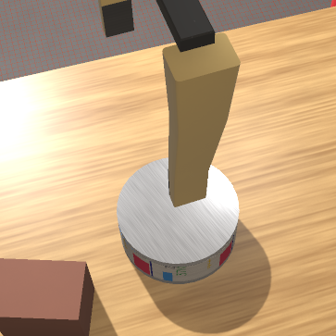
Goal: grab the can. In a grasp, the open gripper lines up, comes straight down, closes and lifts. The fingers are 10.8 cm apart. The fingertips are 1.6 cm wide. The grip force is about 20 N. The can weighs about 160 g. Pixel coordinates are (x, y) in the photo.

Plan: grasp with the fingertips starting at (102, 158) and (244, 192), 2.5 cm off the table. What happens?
It slips out as the fingers close.
